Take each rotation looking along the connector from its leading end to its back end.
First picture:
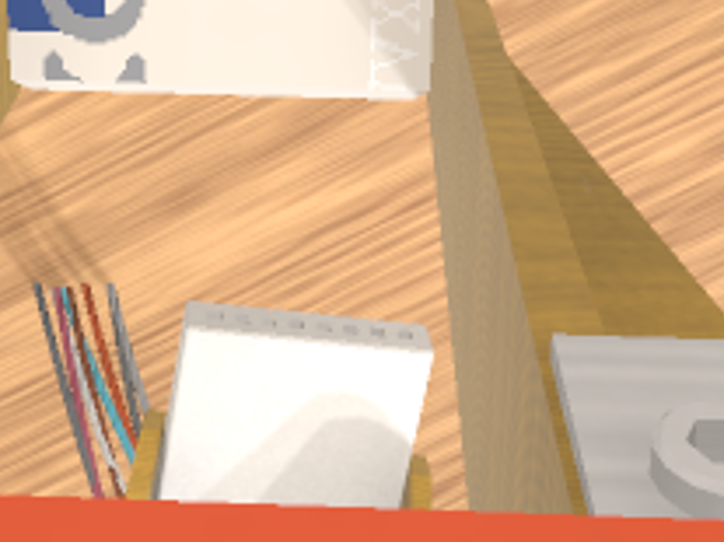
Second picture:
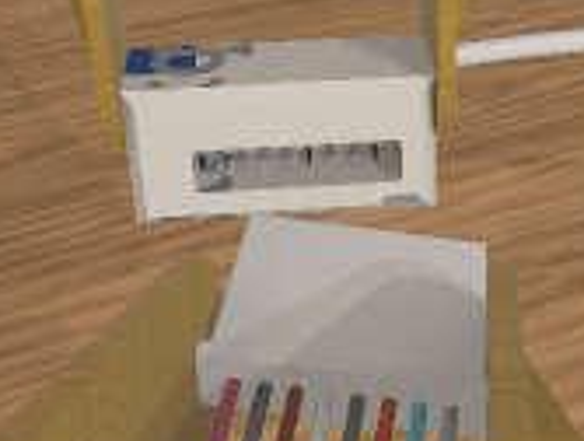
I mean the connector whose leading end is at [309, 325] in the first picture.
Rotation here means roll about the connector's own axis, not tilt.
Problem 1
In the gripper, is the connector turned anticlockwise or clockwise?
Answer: anticlockwise
